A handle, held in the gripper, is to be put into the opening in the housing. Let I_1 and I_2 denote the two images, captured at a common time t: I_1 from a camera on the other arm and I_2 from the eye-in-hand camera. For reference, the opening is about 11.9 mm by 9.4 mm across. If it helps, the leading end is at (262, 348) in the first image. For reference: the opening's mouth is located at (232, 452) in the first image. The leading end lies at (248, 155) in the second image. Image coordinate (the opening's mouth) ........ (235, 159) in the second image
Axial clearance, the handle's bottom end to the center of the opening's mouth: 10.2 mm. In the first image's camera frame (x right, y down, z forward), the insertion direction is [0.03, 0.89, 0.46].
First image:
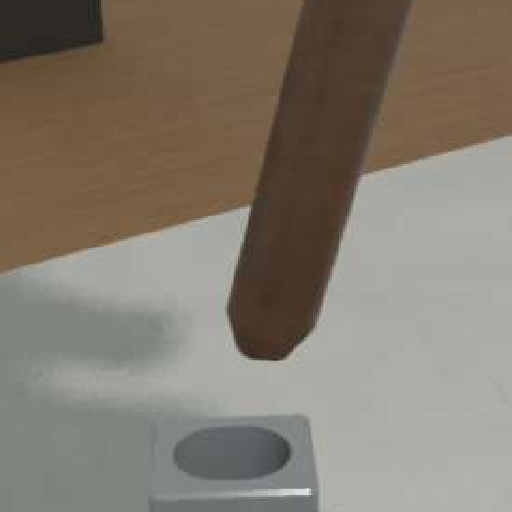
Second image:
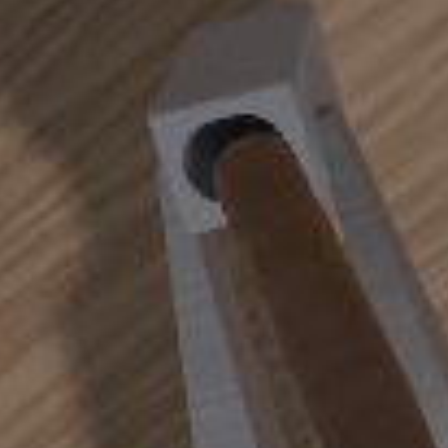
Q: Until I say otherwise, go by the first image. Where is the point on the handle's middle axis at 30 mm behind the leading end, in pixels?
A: (337, 76)
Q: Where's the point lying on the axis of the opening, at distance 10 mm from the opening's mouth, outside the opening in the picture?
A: (229, 366)
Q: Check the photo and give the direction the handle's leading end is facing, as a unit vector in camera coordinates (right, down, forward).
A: [-0.20, 0.80, 0.57]
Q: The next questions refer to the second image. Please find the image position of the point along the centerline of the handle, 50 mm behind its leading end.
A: (348, 381)
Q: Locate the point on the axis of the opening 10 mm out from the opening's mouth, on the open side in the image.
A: (226, 189)
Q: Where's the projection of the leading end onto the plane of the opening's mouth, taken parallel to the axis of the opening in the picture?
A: (257, 126)
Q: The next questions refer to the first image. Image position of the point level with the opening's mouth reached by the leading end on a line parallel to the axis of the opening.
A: (264, 434)
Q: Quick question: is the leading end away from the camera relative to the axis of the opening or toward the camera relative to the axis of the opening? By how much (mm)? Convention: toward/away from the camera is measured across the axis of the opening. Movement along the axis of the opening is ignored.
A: Away, 3.0 mm
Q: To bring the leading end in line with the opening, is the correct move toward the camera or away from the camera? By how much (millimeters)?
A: Toward, 3.0 mm
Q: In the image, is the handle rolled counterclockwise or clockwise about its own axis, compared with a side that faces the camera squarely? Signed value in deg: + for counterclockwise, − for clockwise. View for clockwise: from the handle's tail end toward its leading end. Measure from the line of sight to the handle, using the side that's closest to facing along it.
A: 20
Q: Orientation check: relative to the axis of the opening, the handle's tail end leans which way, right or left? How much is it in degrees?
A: Right, 13°
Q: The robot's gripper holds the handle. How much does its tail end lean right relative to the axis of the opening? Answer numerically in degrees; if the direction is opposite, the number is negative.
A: 13
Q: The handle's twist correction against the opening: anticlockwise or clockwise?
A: The twist correction is clockwise.
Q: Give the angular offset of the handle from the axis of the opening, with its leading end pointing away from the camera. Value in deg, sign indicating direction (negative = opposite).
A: 8
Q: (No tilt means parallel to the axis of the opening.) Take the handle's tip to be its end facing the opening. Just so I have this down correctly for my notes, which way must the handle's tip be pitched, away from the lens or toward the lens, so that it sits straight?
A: Toward
